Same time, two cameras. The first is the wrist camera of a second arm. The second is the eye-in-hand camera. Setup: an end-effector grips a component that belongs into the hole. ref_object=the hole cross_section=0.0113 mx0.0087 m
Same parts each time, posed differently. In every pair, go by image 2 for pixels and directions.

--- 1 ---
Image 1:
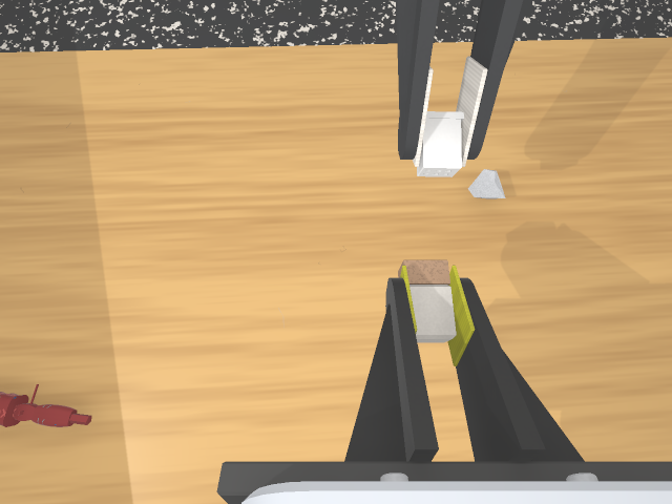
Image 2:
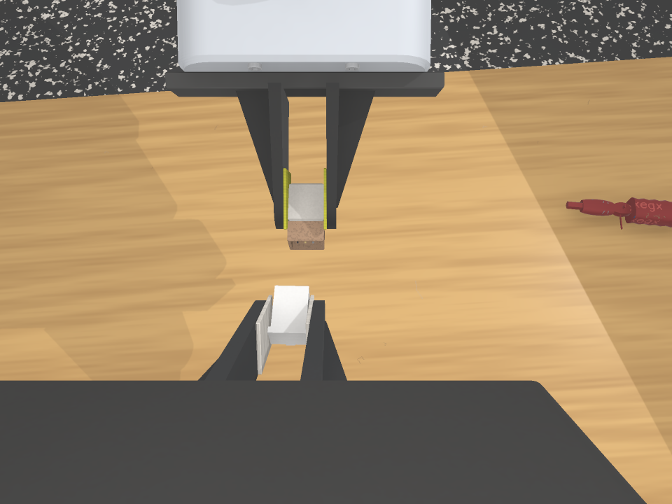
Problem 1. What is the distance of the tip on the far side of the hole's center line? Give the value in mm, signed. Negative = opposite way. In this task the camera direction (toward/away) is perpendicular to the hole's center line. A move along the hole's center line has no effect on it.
-18

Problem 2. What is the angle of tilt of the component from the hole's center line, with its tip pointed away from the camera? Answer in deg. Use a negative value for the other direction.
14.0

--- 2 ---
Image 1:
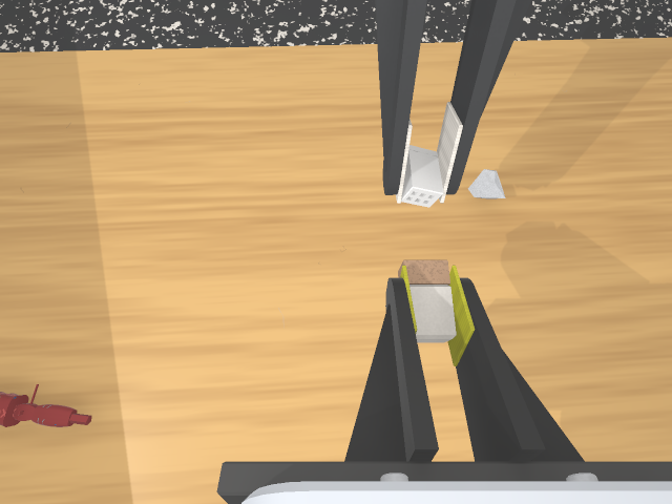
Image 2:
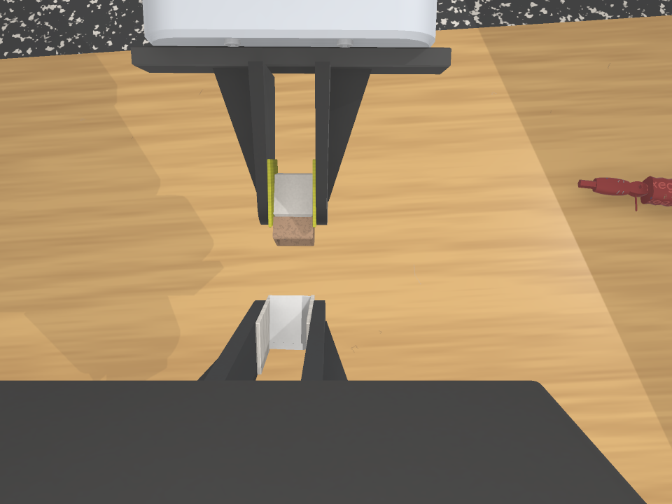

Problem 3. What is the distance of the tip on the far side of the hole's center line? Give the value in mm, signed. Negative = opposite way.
-8

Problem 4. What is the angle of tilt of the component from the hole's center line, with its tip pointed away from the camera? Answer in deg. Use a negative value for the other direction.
-5.7

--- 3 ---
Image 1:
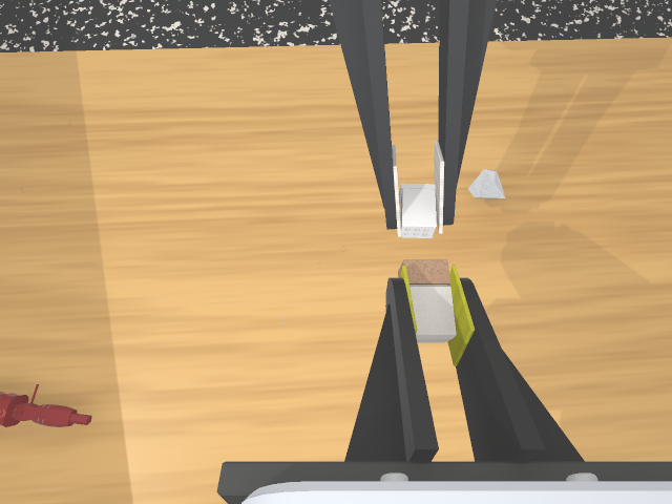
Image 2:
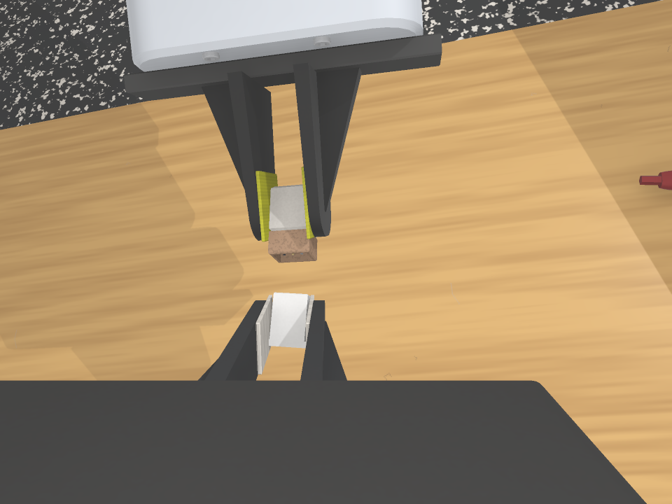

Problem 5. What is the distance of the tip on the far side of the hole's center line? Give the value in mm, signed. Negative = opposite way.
1

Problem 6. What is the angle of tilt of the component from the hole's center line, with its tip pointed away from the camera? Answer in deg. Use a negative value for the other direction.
-6.4
